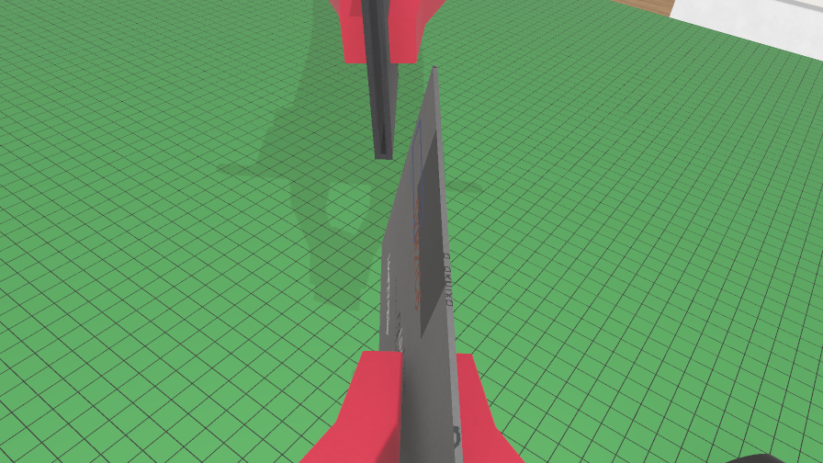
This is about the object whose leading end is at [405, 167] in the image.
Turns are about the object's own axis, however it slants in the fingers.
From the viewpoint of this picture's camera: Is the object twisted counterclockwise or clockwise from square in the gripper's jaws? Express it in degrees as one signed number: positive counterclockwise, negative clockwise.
-12
